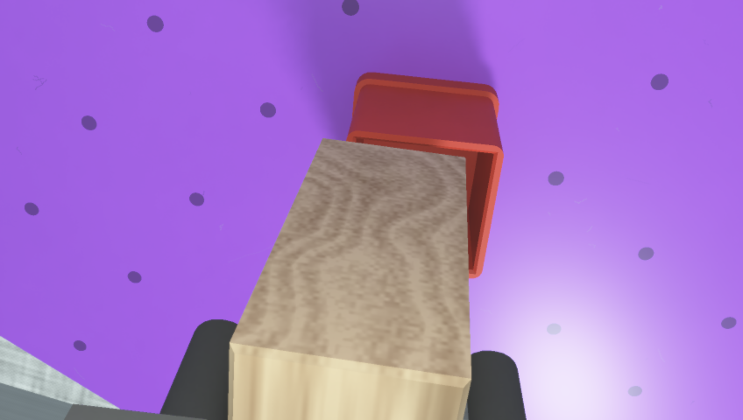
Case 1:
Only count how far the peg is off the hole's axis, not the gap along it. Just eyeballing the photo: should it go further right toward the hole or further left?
It should go further right.
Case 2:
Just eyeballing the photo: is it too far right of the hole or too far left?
It's too far left.
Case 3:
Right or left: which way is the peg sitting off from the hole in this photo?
left
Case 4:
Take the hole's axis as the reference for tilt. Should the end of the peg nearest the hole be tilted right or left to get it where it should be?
left
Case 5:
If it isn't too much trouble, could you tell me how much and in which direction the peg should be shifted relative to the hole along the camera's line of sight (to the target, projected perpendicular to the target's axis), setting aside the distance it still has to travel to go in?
5 mm away from the camera
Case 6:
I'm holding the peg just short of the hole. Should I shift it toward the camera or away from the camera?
I should shift it away from the camera.
